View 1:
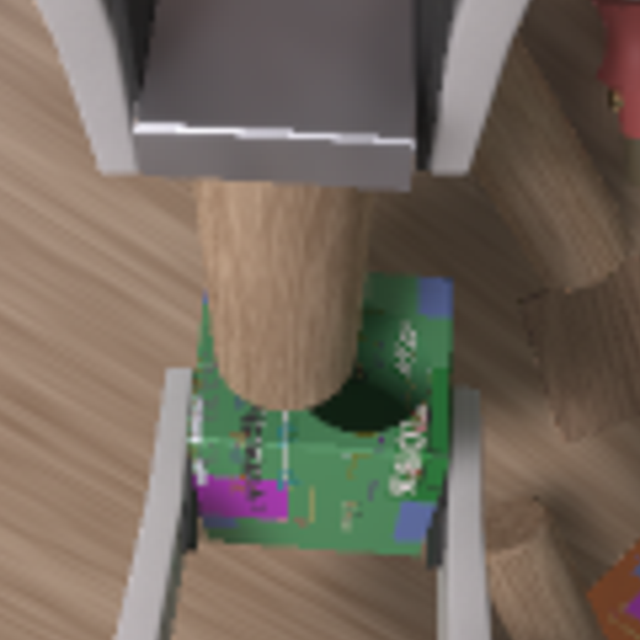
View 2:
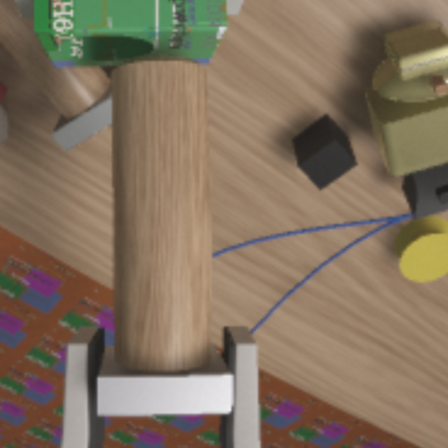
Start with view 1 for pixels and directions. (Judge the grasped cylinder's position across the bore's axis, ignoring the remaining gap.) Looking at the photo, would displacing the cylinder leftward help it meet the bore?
No
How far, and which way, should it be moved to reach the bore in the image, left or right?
15 mm right
